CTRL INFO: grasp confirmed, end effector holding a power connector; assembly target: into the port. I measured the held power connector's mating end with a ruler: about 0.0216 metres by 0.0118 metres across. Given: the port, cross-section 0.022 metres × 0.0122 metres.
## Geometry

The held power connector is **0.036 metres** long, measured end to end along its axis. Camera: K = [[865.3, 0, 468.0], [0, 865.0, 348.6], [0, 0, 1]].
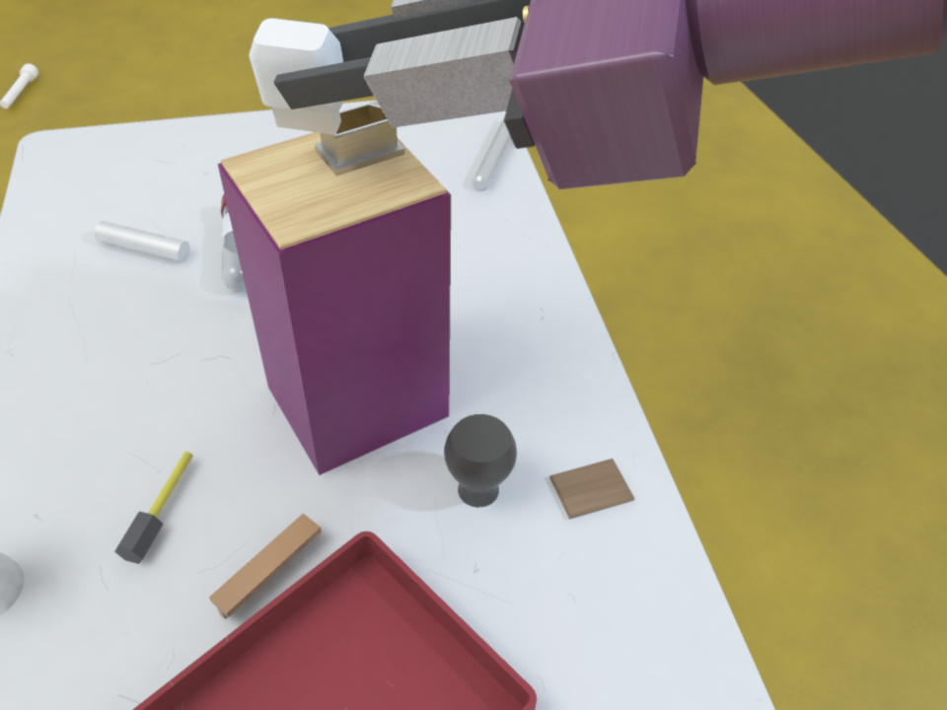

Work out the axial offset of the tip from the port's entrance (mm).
4.3 mm
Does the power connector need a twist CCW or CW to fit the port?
It needs a 43° twist CCW.
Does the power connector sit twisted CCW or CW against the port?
It sits twisted 43° CW.
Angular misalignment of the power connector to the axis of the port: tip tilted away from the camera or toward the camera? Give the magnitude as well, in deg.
away, 11°
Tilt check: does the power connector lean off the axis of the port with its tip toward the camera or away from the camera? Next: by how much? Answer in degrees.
away, 11°
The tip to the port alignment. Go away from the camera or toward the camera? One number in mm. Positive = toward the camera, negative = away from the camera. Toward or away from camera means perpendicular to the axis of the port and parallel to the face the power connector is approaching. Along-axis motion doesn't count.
-6.2
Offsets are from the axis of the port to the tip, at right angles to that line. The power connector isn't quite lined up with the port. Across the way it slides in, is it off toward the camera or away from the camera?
toward
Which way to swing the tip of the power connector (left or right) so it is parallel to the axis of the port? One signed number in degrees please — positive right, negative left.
-4
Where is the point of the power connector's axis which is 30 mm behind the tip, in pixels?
(295, 50)
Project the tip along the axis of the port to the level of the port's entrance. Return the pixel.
(312, 130)
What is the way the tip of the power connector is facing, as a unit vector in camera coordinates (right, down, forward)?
[0.02, 0.53, 0.85]
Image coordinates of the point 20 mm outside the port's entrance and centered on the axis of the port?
(353, 67)
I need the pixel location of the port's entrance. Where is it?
(357, 117)
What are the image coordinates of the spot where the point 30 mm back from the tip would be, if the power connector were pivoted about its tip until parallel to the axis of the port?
(301, 40)
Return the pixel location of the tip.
(311, 119)
